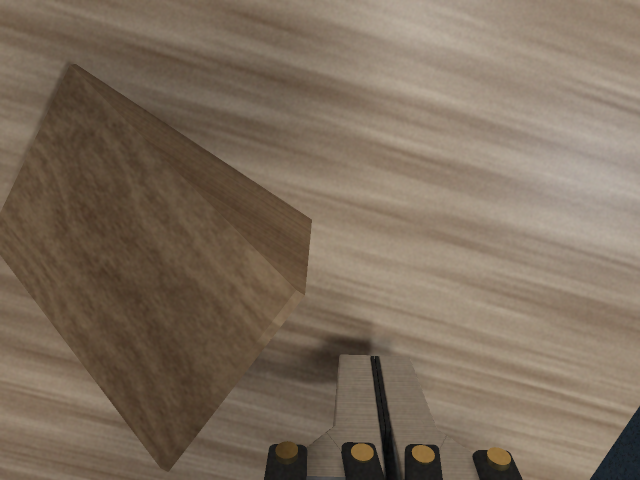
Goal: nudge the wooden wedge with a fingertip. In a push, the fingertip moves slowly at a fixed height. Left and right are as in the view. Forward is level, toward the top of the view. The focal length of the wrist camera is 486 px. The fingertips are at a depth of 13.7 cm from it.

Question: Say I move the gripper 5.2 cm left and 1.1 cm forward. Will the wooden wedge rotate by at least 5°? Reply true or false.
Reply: true
